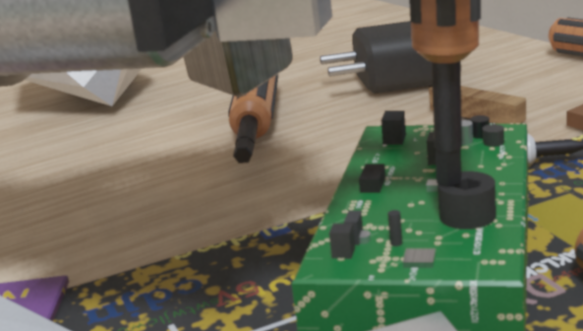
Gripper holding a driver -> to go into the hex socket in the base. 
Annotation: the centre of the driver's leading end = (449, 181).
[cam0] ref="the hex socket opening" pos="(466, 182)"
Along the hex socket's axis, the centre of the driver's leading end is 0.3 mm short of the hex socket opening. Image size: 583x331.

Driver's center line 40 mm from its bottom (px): (445, 30)
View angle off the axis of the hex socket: 65°
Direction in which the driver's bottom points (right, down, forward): [0.04, 0.92, 0.40]
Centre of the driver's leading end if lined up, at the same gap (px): (466, 181)
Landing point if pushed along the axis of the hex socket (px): (449, 182)
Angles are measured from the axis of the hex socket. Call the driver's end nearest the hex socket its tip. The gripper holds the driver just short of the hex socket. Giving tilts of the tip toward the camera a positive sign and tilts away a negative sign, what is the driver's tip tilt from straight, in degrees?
-2°
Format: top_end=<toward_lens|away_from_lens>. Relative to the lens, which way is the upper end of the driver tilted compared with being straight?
top_end=toward_lens
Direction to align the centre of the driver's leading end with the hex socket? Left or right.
Right
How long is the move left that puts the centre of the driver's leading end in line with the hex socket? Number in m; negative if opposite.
-0.0044
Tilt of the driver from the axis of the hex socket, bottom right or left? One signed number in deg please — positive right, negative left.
-1
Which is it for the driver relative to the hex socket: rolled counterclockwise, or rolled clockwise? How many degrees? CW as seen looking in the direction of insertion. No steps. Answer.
0°
